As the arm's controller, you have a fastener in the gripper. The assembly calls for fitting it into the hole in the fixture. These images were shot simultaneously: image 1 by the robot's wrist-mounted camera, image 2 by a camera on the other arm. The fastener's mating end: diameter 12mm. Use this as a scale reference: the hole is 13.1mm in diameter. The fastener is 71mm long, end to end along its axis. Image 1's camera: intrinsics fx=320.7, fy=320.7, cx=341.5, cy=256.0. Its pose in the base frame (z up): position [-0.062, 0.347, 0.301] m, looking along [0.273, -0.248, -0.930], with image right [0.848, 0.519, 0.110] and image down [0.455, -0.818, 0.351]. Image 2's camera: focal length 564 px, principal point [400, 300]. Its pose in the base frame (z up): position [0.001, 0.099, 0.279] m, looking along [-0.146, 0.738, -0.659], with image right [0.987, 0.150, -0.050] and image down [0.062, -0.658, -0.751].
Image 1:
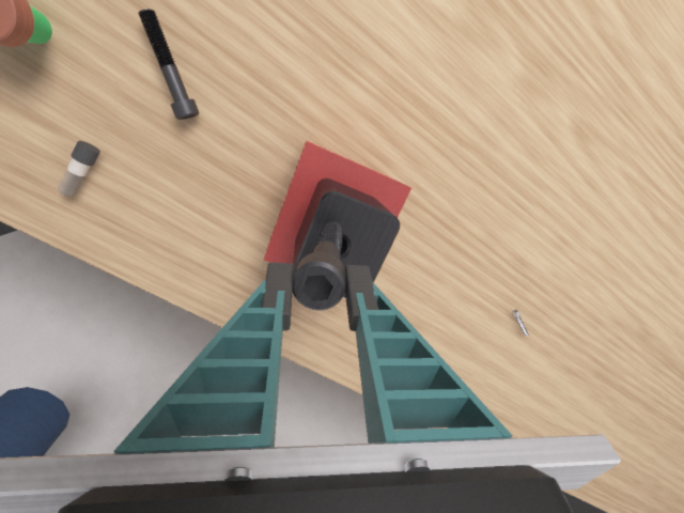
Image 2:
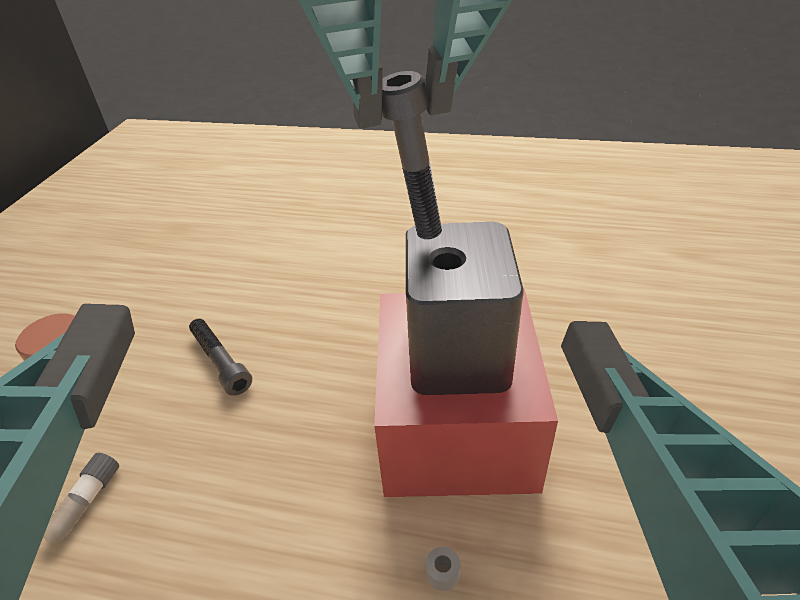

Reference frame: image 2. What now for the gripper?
Swing the fastener's back end 8.2 degrees right and 3.0 degrees away from the camera, pivoting on its tip. Shift the fastener 8.0 mm right and 9.0 mm towards the camera. Then guide it straight in.
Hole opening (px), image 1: [337, 246]
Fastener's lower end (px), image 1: [332, 232]
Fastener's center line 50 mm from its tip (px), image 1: [323, 265]
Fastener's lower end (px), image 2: [429, 231]
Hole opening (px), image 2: [447, 258]
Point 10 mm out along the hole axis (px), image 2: [447, 240]
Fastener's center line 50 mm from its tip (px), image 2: [409, 132]
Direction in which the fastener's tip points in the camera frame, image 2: [0.20, 0.71, 0.68]
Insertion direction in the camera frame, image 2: [0.05, 0.75, 0.66]
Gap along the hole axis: 8.3 mm
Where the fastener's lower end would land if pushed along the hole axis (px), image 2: [429, 246]
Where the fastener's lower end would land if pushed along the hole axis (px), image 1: [331, 227]
